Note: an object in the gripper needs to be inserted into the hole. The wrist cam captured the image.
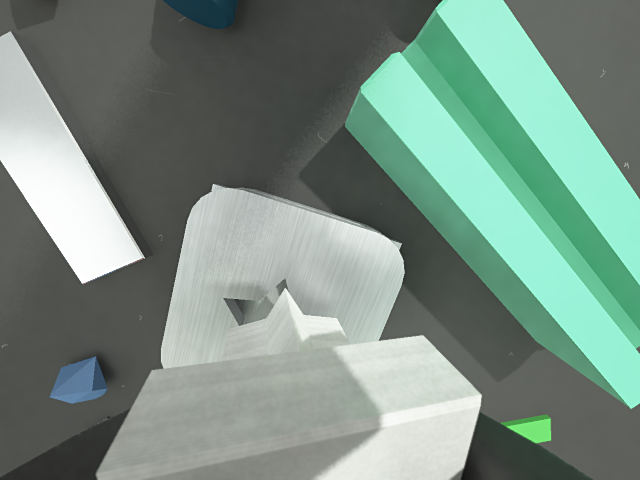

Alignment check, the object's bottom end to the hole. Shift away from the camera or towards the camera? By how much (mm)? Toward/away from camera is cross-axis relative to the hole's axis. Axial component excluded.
4 mm away
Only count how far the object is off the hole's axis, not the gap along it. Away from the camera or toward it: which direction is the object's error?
Toward the camera.
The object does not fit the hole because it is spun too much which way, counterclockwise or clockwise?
counterclockwise
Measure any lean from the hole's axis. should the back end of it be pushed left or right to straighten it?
left
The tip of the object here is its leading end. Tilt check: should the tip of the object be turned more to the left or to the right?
right
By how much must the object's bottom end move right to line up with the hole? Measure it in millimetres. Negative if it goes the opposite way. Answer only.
-7
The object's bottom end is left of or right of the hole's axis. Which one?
right
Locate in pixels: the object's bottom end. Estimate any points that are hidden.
[285, 338]
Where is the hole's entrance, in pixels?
[270, 327]
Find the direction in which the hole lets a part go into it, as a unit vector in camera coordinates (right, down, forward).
[-0.01, -0.21, 0.98]
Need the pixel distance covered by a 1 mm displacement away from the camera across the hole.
2.1
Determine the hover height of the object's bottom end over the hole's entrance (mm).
11
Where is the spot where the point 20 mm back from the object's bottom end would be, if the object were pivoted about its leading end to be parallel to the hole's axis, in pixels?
[276, 378]
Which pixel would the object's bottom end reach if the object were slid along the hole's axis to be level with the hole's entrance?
[288, 323]
